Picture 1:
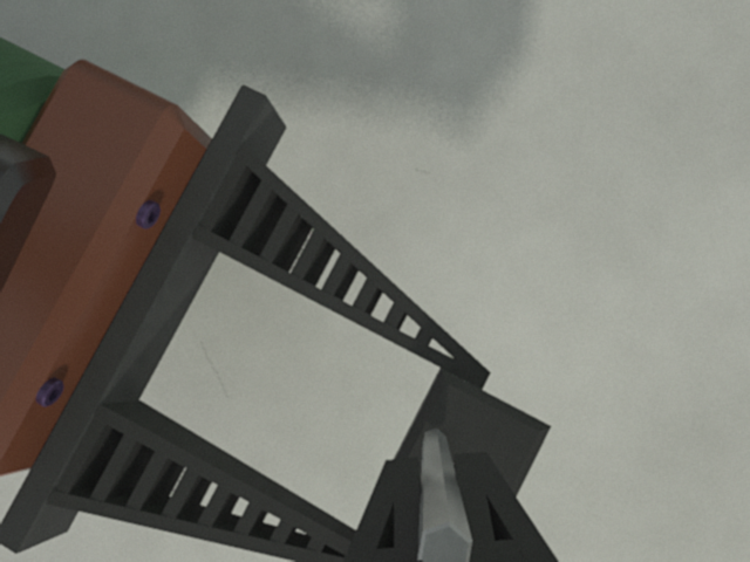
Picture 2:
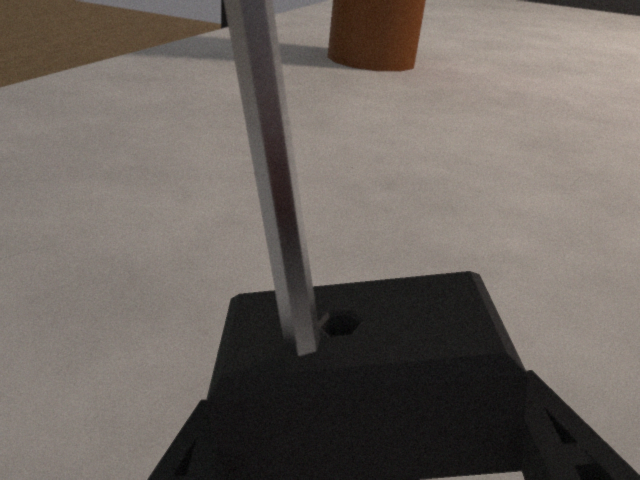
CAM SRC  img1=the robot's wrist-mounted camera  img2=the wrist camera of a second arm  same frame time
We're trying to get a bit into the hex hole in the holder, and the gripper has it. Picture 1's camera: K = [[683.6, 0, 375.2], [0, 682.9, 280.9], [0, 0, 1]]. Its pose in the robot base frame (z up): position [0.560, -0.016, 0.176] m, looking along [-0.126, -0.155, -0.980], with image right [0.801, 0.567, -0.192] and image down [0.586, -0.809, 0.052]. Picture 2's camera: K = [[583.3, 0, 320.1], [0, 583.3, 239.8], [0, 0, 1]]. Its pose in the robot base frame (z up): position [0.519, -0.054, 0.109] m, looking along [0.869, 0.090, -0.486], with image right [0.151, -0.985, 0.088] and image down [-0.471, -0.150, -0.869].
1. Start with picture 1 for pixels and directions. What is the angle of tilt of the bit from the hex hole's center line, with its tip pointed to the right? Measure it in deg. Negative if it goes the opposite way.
0
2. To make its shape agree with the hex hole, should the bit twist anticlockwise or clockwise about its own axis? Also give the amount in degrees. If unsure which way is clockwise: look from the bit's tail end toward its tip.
clockwise, 17°
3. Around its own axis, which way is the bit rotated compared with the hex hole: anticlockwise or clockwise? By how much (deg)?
anticlockwise, 17°
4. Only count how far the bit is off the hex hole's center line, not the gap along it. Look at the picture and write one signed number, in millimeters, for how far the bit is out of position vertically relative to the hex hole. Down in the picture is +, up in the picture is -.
-6.2 mm
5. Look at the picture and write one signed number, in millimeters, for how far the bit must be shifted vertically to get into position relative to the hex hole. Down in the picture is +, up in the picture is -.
+6.2 mm
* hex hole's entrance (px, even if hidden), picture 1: (454, 478)
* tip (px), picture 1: (434, 440)
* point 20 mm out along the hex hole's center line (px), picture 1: (460, 504)
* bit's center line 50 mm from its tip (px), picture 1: (440, 506)
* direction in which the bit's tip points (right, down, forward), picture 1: [0.07, 0.11, 0.99]
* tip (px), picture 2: (303, 346)
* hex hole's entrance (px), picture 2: (339, 322)
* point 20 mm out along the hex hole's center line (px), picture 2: (320, 163)
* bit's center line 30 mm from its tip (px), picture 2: (258, 65)
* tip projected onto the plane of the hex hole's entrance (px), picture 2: (304, 356)
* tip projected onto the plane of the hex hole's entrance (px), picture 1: (434, 439)
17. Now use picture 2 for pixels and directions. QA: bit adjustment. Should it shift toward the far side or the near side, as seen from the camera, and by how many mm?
Far side, 5.4 mm
